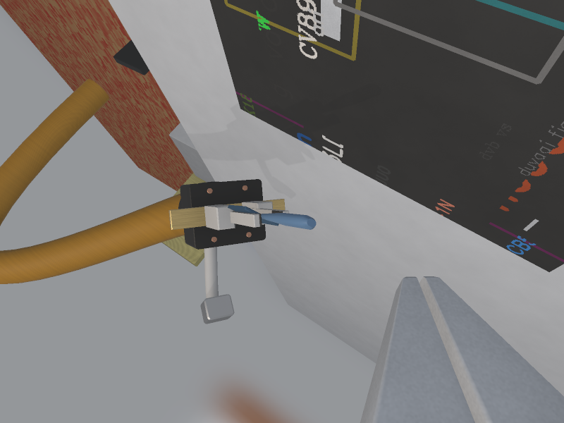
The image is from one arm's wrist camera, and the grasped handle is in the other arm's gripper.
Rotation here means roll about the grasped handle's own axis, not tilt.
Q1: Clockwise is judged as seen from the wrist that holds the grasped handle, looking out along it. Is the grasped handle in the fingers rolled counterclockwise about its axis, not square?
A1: yes
